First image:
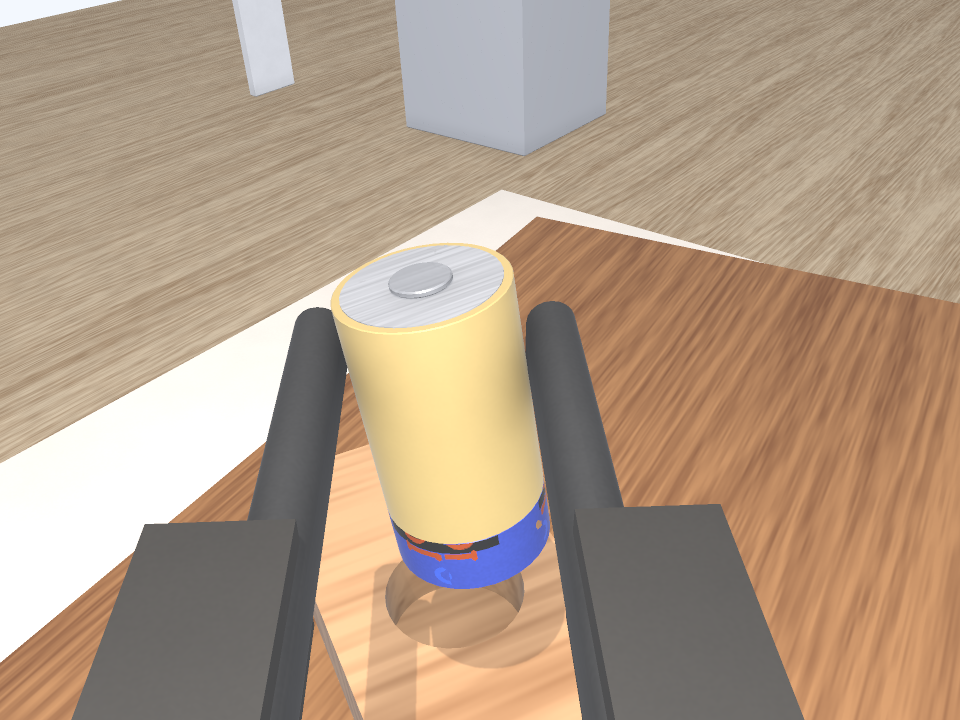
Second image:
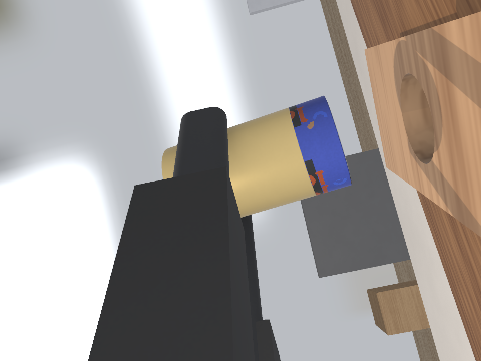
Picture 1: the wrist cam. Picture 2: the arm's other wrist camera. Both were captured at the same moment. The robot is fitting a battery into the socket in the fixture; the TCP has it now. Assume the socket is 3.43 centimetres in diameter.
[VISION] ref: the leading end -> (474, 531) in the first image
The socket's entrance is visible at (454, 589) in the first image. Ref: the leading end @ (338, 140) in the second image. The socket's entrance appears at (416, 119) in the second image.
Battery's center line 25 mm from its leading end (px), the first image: (454, 440)
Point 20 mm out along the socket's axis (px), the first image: (449, 532)
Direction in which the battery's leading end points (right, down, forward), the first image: [0.15, 0.83, 0.54]
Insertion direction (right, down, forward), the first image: [0.04, 0.83, 0.56]
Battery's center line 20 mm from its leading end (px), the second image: (284, 157)
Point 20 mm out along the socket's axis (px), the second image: (362, 132)
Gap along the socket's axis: 30.9 mm
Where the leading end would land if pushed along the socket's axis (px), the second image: (427, 119)
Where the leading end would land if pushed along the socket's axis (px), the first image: (480, 624)

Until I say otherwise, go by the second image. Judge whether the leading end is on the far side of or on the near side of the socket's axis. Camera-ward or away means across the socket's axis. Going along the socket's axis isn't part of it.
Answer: Near side

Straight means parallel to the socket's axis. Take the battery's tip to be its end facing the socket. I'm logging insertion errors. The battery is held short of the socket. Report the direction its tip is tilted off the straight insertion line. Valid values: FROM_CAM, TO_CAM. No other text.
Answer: TO_CAM

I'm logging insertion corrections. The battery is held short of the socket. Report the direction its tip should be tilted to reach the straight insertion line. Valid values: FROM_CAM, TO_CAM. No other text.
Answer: FROM_CAM

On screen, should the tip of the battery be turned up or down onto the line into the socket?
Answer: down

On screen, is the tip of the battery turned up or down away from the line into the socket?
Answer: up
